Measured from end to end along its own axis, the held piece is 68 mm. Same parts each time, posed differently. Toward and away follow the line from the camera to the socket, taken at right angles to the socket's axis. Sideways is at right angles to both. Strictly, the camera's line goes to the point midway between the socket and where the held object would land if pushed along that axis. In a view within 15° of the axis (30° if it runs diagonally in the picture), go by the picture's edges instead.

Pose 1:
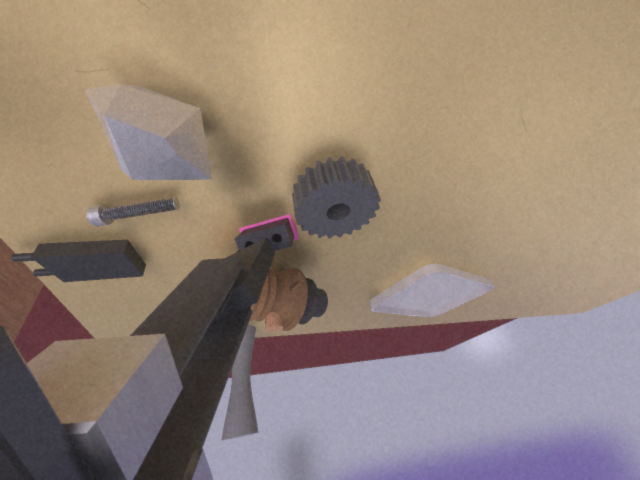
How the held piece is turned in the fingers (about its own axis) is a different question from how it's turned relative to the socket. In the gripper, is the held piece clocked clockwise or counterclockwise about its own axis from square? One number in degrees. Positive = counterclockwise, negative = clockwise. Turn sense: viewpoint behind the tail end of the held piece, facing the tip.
23

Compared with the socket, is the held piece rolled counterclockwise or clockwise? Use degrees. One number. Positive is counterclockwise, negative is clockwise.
10

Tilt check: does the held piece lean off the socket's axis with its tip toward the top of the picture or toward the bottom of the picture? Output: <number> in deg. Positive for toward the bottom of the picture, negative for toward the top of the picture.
-3

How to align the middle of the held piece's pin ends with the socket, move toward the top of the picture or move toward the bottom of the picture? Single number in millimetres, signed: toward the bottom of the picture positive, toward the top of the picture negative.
-2

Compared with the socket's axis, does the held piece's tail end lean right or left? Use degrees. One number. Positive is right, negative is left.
1

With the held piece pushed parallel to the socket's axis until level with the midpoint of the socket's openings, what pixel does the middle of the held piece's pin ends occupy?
(254, 244)

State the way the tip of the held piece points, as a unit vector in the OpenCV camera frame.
[-0.03, -0.34, 0.94]

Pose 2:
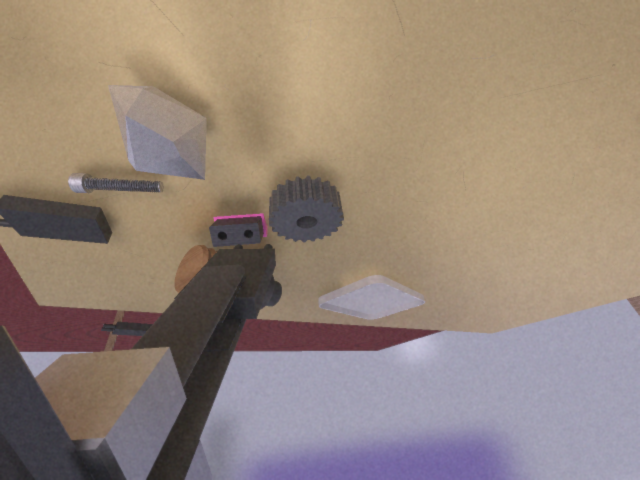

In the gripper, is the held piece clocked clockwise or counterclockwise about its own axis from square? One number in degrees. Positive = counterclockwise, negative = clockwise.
-3

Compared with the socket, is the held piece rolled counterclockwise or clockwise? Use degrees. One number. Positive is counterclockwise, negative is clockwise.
-2

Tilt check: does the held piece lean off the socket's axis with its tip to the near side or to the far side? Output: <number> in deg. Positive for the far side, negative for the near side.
-3

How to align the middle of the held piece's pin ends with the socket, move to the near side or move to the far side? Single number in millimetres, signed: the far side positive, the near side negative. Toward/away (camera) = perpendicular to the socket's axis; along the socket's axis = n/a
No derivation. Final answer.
11

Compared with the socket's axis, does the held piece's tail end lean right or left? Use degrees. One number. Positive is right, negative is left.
-4

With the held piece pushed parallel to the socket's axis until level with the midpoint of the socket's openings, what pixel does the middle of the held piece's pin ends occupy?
(260, 233)

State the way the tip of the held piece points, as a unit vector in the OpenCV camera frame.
[-0.02, -0.35, 0.94]

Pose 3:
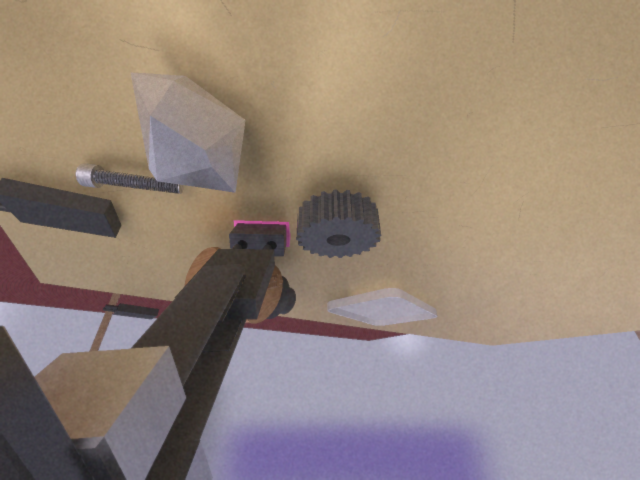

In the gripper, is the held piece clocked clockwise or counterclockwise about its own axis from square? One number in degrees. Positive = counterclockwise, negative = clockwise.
-5

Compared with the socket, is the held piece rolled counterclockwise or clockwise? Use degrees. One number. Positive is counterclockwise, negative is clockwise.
1

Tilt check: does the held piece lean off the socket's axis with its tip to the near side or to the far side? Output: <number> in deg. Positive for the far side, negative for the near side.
3

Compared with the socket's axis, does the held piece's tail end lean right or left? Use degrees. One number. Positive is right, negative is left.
-2

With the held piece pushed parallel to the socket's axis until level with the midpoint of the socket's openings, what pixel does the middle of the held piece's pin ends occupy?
(254, 245)

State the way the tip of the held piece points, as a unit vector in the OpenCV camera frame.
[-0.03, -0.34, 0.94]

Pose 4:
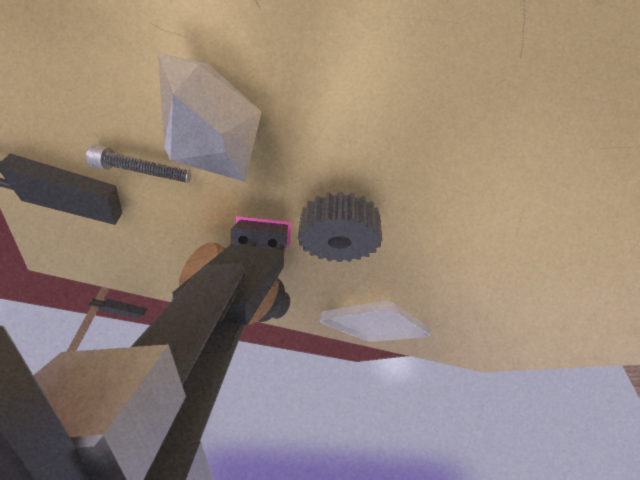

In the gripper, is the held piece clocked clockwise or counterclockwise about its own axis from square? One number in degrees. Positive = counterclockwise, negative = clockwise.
-7

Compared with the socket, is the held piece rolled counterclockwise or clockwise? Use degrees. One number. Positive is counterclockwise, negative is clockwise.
3

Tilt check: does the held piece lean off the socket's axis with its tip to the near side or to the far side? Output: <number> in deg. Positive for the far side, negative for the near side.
-7

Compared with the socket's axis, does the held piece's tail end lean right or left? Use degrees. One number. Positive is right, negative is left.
-8

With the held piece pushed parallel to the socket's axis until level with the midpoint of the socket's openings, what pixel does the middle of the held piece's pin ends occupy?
(268, 242)

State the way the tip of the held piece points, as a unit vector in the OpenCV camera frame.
[0.16, -0.37, 0.92]

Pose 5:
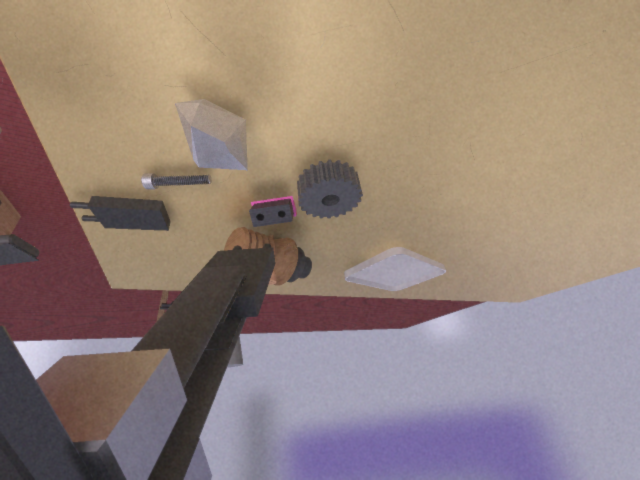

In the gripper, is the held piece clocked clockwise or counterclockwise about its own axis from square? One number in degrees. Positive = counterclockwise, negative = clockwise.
0

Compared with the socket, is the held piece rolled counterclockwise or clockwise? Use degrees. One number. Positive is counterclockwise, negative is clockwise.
-5

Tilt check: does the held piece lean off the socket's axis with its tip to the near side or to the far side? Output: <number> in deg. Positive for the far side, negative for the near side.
2

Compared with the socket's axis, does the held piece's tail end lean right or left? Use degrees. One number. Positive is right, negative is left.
-2

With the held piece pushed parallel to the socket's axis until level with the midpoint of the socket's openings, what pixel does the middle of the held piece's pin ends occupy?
(268, 215)

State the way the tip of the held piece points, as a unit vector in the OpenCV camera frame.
[-0.03, -0.34, 0.94]

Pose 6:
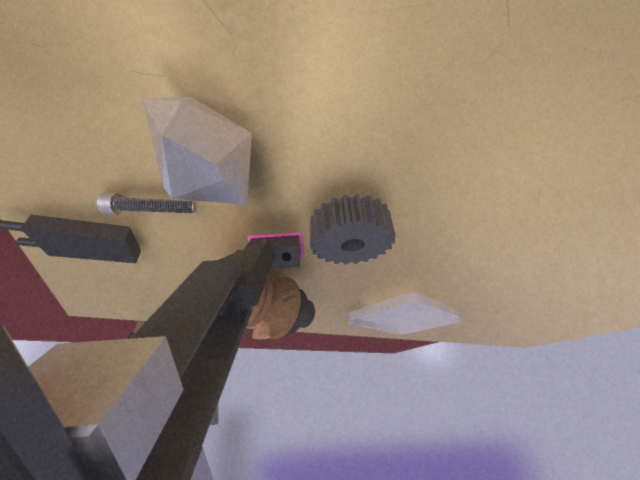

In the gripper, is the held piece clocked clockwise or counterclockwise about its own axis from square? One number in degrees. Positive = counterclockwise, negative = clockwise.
20

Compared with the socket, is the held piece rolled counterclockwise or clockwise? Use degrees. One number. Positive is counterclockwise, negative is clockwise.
20

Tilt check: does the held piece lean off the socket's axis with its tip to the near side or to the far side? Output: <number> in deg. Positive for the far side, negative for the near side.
0

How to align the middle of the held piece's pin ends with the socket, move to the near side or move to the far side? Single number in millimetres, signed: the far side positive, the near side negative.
2

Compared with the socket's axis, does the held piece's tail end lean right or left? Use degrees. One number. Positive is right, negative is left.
0

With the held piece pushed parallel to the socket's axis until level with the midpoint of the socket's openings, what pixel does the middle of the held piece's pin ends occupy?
(253, 246)

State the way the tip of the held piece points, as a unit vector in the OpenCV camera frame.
[-0.03, -0.34, 0.94]

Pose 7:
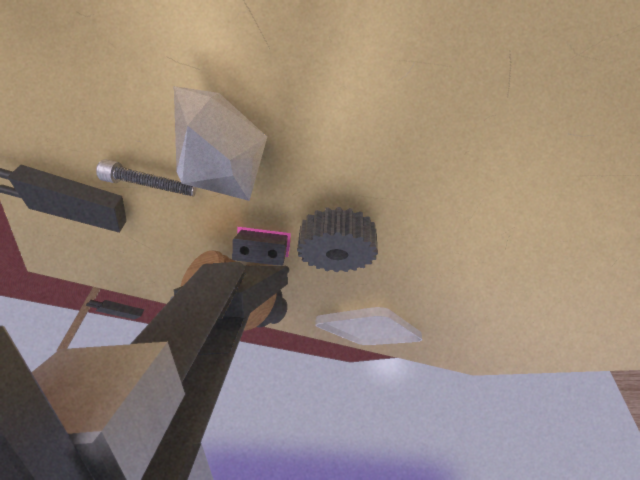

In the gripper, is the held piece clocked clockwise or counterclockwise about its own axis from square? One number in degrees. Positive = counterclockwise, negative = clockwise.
2

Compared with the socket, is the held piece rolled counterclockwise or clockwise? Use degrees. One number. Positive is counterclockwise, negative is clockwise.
12

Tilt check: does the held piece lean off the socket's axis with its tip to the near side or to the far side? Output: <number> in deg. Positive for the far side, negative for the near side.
8

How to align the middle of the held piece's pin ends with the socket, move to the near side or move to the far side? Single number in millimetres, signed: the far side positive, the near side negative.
-2

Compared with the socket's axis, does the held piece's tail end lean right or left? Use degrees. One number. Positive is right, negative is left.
-19

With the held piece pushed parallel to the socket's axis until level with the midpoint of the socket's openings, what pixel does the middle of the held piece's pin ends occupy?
(274, 261)

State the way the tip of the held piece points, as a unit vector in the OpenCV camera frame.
[0.21, -0.09, 0.97]

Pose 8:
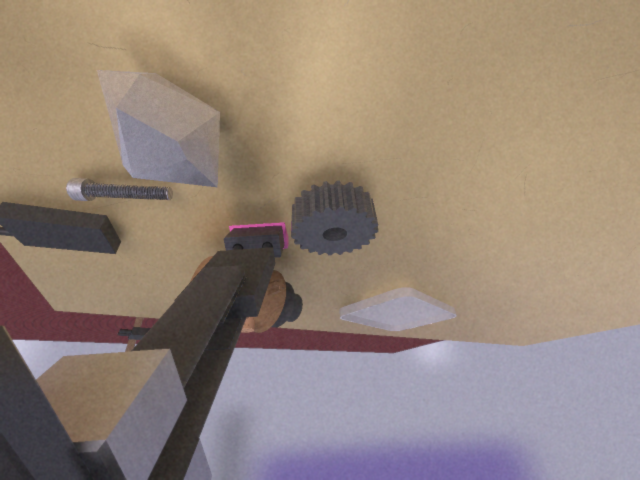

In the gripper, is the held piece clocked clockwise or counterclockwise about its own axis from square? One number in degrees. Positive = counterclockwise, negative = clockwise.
0

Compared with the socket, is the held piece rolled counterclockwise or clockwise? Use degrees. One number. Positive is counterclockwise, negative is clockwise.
0

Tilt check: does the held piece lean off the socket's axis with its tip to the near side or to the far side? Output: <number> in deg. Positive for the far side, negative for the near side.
0

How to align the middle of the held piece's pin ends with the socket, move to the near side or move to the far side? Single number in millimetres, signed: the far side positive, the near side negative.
0

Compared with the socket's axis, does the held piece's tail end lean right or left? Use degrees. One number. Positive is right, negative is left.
0

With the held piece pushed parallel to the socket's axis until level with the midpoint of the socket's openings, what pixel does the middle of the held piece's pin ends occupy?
(252, 247)

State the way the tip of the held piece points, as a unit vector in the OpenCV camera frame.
[-0.03, -0.34, 0.94]
